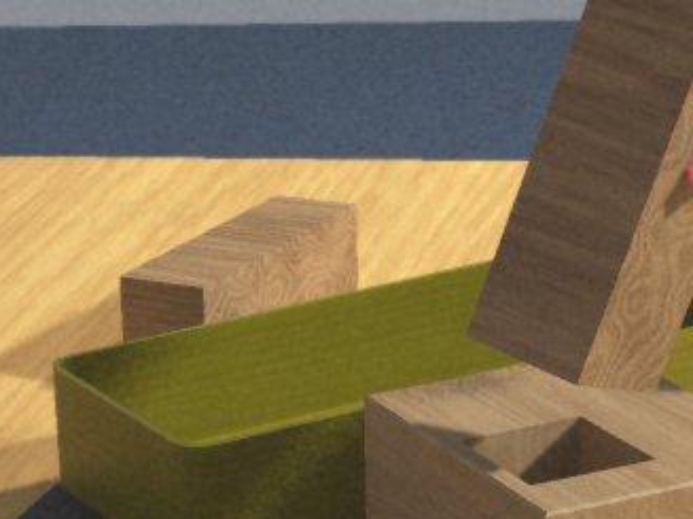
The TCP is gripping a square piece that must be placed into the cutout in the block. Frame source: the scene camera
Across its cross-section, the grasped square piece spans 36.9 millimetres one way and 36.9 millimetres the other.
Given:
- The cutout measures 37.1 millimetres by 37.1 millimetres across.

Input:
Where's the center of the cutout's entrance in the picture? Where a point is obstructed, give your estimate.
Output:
(556, 449)
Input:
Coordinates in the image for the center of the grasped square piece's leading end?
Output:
(559, 364)
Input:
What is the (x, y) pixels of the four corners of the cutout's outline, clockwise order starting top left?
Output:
(459, 440), (580, 416), (656, 459), (530, 485)
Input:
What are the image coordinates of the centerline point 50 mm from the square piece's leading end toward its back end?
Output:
(627, 183)
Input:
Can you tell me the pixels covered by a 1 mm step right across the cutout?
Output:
3.9
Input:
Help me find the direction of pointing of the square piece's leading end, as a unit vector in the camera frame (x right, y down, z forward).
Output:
[-0.27, 0.92, 0.29]
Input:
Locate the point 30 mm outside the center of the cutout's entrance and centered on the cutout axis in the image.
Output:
(557, 344)
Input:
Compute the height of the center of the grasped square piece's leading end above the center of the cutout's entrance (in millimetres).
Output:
24.7 mm
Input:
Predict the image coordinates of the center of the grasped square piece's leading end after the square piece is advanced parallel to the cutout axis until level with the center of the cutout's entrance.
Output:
(558, 451)
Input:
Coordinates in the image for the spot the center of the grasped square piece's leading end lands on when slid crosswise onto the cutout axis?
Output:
(557, 363)
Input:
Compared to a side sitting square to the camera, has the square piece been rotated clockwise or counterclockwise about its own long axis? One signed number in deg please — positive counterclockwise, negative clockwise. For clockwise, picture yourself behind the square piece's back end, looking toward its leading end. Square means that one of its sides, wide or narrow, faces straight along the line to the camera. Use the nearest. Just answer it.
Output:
-32
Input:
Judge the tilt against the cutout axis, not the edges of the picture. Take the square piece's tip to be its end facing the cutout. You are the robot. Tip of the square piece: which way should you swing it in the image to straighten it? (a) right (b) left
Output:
a
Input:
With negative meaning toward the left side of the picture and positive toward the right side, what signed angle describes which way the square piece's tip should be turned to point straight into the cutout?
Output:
+19°
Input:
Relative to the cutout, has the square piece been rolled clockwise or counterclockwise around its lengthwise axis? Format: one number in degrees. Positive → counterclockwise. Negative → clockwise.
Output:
22
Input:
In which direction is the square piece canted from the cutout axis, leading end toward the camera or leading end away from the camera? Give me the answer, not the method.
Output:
toward
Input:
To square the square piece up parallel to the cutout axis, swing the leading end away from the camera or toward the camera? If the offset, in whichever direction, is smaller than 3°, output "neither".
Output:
away
